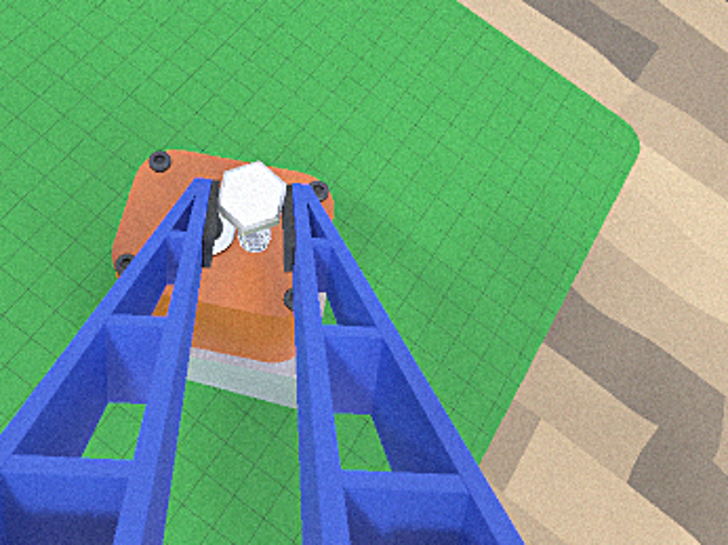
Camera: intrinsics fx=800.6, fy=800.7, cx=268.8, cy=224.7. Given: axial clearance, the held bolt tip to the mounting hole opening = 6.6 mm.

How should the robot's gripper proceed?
Swing the held bolt's tail end 2° to the right and 17° further from the camera, pivoting on its tip. Shift the held bolt 12.6 mm to the left and 6.8 mm further from the camera. Then push it straight in.
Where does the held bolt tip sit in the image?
(254, 237)
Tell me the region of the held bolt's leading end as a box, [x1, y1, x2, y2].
[239, 223, 269, 252]
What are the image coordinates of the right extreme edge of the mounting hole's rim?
(223, 226)
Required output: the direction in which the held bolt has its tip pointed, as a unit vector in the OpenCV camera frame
[-0.01, 0.19, 0.98]
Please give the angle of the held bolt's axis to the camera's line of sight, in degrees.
10°
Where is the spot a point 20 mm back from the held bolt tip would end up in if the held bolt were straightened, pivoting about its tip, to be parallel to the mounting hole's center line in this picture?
(256, 198)
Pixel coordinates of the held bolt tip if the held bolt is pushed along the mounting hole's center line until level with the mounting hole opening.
(254, 249)
